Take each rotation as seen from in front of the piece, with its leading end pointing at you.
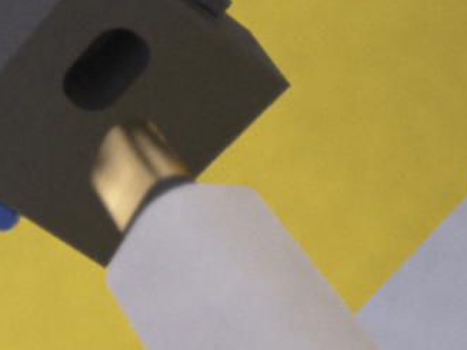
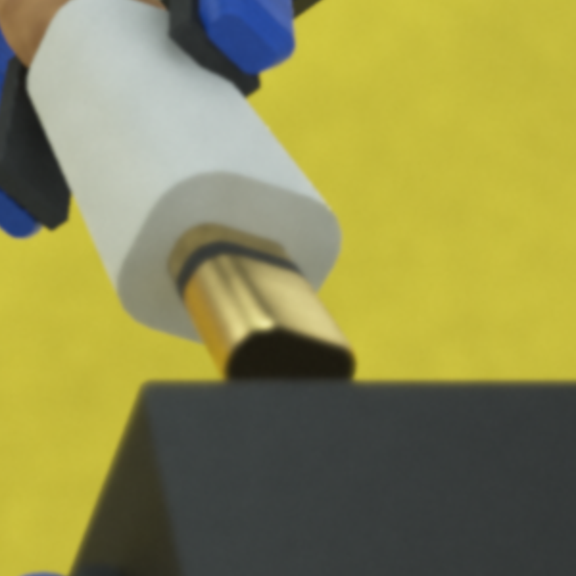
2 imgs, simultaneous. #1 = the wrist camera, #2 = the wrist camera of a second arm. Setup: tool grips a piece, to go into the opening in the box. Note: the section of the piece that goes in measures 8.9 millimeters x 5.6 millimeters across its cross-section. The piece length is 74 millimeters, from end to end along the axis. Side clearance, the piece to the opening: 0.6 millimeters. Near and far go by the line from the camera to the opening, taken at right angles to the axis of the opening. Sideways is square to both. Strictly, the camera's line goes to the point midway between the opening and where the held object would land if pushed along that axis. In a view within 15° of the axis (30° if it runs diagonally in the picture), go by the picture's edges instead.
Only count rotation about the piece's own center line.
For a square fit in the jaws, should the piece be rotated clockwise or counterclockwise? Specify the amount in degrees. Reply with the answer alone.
21 deg clockwise

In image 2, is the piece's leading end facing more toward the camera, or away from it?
toward

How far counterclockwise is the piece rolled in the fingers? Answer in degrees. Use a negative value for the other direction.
21
